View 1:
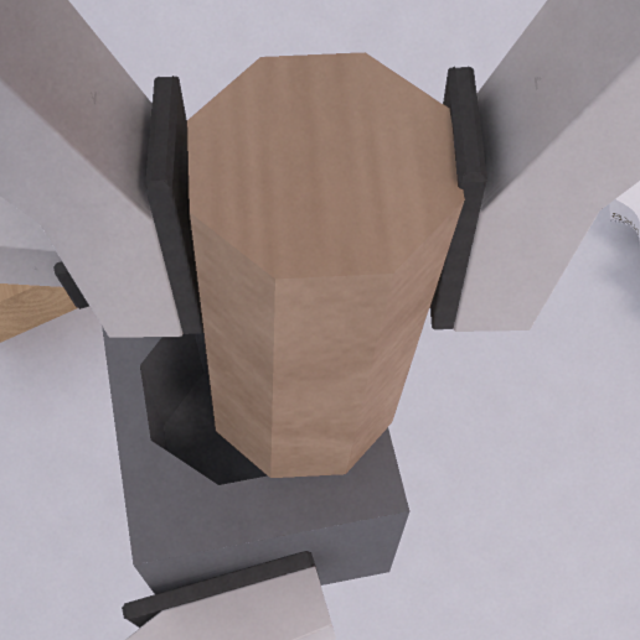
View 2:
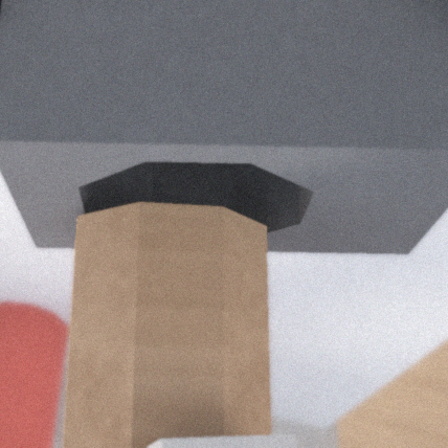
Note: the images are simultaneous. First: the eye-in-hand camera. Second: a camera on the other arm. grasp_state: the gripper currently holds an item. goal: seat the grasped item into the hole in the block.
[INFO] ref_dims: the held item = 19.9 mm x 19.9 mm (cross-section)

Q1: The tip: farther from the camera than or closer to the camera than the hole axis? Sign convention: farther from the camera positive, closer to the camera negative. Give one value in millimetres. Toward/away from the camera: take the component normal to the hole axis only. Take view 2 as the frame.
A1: 6.4

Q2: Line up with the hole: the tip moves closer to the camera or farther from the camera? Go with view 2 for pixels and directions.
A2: Closer

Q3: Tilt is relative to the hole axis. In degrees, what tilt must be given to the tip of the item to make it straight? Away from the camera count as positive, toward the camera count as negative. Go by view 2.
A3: +3°

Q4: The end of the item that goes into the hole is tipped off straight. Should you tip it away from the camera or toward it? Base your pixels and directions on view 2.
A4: away

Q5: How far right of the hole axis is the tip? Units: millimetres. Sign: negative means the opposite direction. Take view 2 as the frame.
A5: -2.7

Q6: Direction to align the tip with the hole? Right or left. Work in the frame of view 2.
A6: Right
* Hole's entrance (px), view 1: (242,383)
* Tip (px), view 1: (301,392)
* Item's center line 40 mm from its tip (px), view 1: (319,199)
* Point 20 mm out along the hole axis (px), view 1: (230,306)
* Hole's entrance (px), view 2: (194,206)
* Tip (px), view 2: (168,231)
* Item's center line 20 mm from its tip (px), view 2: (164,425)
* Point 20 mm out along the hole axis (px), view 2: (193,409)
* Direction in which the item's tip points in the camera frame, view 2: [0.01, -0.93, 0.37]
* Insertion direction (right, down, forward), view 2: [0.01, -0.91, 0.41]
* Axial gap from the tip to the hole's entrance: 0.6 mm
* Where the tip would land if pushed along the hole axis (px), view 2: (168,226)
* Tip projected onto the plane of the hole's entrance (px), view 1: (301,394)
